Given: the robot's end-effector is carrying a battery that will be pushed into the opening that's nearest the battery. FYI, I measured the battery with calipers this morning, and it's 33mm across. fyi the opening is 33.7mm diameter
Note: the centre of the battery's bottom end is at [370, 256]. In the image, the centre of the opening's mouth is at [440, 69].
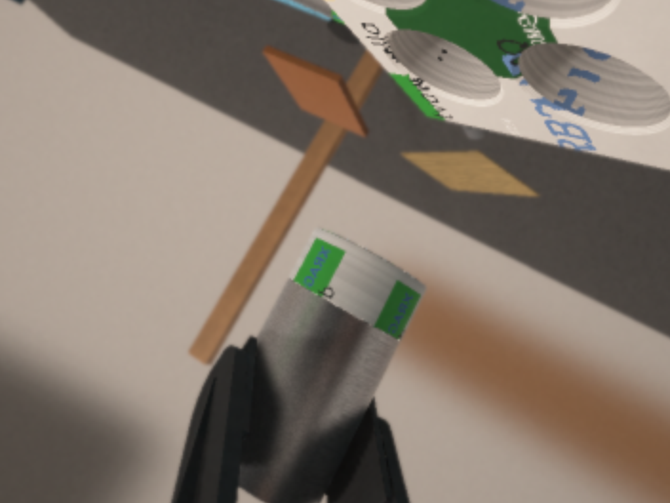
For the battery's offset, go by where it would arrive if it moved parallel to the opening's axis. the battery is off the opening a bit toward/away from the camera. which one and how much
away, 4.5 mm
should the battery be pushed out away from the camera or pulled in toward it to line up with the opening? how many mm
pulled in toward the camera, 4.5 mm
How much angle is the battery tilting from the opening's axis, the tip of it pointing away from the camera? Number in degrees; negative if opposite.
-1
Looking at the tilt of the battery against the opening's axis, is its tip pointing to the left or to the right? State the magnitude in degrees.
2° left
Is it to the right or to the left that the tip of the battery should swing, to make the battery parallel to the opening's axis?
Right
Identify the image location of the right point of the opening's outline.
[496, 98]
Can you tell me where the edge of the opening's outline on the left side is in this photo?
[386, 42]
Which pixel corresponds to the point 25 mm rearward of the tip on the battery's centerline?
[326, 342]
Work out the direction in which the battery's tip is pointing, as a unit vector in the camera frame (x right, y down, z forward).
[0.48, -0.86, 0.17]
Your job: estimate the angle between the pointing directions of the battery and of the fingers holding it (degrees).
64
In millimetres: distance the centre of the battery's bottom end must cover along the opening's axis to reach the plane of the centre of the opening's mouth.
54.0 mm
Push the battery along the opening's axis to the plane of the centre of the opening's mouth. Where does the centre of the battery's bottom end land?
[462, 88]
